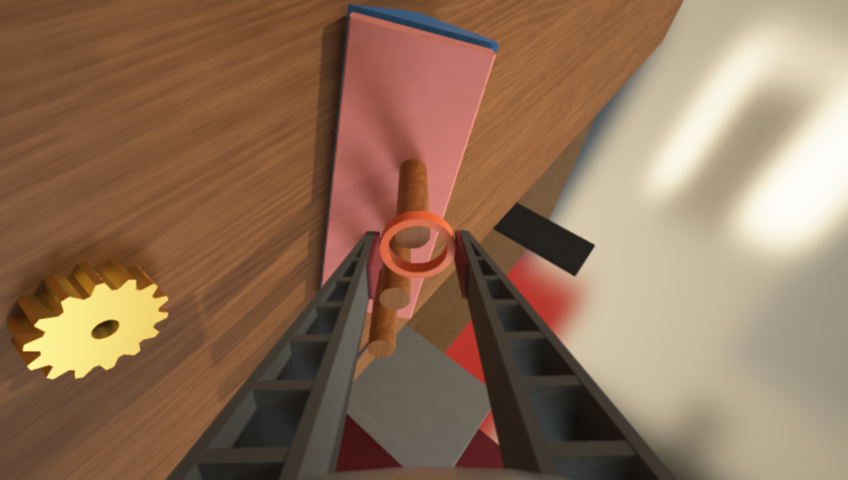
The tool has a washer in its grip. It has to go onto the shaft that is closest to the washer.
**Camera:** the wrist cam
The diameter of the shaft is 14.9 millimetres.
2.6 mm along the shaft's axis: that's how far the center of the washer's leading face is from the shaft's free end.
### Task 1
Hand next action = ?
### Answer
It's lined up and straight, so guide it straight on.
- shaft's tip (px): [412, 234]
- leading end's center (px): [417, 241]
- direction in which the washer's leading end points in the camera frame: [-0.02, -0.60, 0.80]
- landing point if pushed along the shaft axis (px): [417, 237]
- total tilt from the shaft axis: 0 degrees
